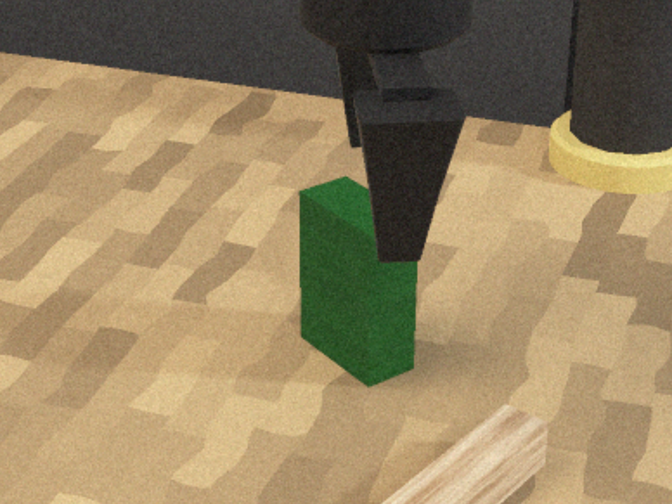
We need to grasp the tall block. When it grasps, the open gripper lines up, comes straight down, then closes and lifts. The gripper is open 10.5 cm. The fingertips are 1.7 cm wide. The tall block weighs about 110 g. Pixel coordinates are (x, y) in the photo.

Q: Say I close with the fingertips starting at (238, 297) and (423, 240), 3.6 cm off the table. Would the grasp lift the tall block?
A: Yes
